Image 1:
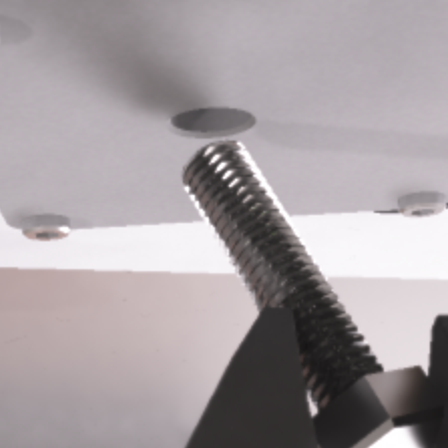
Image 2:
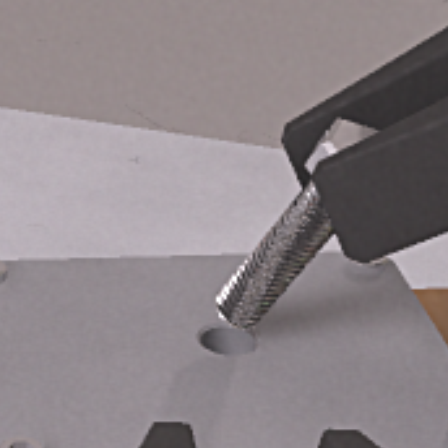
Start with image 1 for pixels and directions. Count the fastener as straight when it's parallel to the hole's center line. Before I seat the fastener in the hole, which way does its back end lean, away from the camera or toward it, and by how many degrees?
Toward the camera, by 20 degrees.
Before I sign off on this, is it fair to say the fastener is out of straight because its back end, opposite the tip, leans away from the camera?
No
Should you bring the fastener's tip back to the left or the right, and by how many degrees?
The right, 22°
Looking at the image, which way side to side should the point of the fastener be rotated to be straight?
Right
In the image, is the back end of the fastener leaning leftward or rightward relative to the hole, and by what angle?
Rightward, 22°
